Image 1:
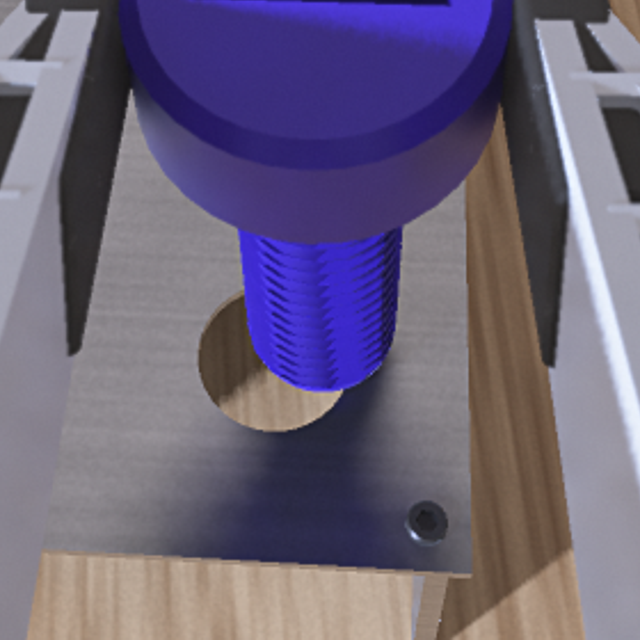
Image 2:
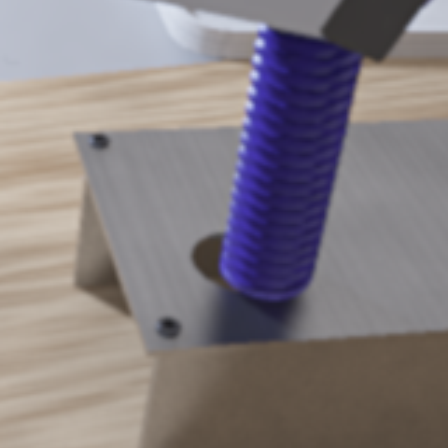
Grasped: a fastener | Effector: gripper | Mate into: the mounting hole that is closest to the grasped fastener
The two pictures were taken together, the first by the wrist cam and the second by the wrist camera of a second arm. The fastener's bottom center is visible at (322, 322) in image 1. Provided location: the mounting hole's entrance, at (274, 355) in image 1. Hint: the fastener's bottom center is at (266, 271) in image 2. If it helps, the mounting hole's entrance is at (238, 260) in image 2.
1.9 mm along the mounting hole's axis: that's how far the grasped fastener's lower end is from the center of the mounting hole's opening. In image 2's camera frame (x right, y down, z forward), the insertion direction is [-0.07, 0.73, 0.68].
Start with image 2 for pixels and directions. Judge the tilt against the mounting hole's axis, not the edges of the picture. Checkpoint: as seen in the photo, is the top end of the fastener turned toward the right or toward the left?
left

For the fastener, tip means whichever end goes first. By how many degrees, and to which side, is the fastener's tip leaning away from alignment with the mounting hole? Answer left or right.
2.9 degrees, right

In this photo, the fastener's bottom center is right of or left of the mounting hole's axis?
right

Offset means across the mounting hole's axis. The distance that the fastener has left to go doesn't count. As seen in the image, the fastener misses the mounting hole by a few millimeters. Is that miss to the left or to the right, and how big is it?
To the right, 6 mm

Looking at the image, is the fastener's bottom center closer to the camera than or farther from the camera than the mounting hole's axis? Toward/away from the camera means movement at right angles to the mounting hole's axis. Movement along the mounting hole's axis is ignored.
closer

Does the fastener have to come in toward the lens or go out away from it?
out

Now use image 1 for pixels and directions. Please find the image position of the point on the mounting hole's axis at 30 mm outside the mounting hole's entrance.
(272, 247)

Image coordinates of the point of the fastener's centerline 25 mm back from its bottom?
(320, 240)

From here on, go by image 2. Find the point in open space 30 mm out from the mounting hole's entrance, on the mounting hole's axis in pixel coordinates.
(266, 141)

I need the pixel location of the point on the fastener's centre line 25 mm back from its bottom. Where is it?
(286, 171)

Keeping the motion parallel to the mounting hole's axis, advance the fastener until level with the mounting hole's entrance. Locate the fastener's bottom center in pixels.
(265, 278)

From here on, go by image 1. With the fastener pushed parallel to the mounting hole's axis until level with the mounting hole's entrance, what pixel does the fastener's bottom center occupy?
(322, 328)

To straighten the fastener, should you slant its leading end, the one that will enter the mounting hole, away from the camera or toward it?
toward

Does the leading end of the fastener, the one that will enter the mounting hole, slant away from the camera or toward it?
away
